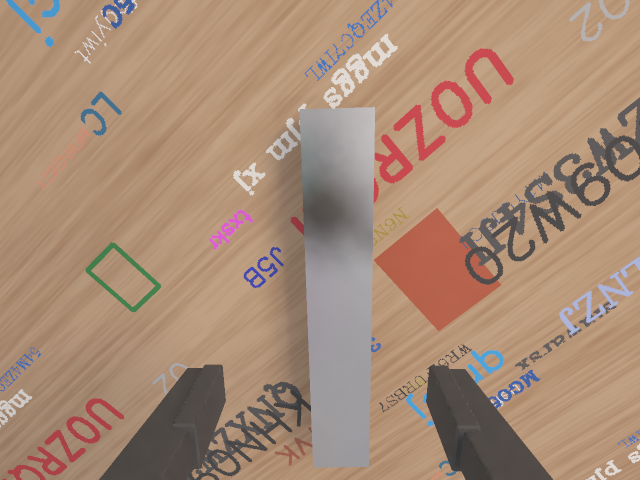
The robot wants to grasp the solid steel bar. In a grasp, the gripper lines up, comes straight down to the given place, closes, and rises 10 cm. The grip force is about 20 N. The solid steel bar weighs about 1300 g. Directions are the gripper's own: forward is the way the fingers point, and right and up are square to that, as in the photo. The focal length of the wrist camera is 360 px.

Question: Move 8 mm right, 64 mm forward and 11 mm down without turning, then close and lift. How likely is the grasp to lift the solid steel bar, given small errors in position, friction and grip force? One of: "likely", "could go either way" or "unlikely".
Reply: could go either way

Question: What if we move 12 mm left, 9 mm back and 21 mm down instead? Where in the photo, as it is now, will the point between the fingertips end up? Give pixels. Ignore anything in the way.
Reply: [286, 463]

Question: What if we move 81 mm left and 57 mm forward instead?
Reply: [149, 300]

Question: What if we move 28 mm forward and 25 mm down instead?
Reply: [325, 390]

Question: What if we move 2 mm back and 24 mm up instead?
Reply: [325, 315]
